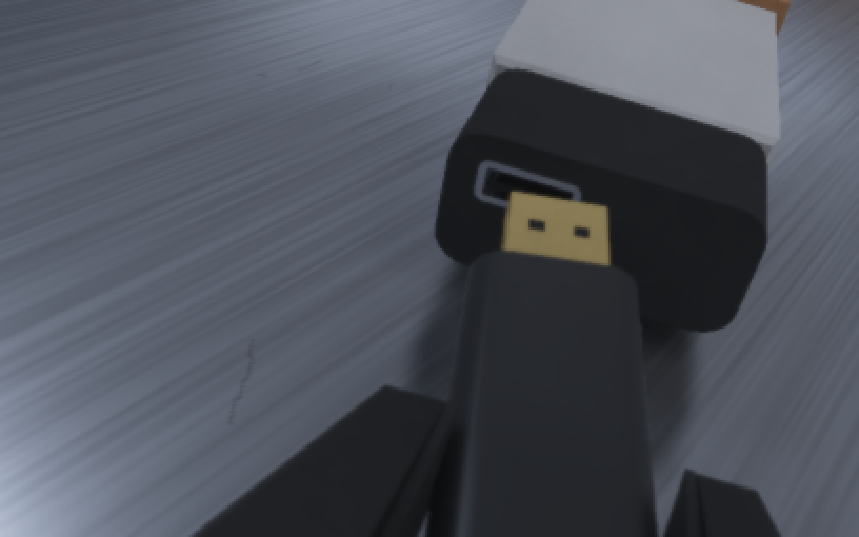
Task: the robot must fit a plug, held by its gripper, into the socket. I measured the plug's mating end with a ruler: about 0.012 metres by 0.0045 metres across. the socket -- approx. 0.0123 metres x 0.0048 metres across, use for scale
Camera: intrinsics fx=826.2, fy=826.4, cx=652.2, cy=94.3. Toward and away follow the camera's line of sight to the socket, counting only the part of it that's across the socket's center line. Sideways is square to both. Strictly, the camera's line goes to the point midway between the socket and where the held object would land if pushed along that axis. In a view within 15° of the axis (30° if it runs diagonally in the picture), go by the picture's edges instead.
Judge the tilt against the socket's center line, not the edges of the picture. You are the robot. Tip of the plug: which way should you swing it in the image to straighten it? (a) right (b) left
a
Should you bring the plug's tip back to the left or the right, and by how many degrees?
The right, 11.1°
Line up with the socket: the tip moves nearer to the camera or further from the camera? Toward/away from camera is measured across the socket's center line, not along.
further
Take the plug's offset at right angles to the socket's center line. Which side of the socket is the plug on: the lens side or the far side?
the lens side
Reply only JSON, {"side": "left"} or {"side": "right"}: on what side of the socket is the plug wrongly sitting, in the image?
{"side": "right"}
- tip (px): [556, 212]
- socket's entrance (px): [527, 193]
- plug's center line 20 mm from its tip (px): [551, 336]
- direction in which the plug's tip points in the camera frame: [-0.08, -0.51, 0.85]
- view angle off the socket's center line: 38.4°
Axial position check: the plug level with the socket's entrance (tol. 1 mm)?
no
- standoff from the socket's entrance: 9.9 mm
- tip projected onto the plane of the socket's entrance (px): [572, 167]
